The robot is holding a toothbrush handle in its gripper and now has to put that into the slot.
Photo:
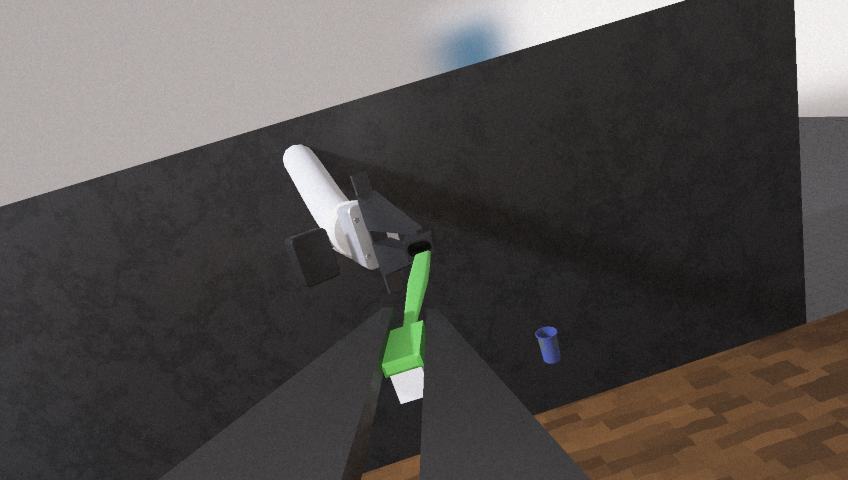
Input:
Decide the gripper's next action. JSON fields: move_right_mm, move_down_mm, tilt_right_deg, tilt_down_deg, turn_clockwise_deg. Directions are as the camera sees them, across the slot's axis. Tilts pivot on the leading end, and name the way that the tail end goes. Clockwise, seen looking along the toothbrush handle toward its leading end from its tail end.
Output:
{"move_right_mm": -2.7, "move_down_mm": 0.3, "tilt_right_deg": 1, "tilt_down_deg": 0, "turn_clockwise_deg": 2}
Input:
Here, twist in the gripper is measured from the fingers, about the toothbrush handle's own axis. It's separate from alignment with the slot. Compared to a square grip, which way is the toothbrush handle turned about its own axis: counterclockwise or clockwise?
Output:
Counterclockwise
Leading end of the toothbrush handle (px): (423, 253)
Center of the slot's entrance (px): (419, 248)
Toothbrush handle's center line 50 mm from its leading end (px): (418, 276)
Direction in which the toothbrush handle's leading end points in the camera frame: [0.04, -0.19, 0.98]
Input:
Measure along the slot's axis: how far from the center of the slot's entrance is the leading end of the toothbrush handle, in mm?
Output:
Hard to tell when looking along the axis: about 0 to 24 mm. A side view would help.
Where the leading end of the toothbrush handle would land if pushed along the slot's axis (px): (423, 248)
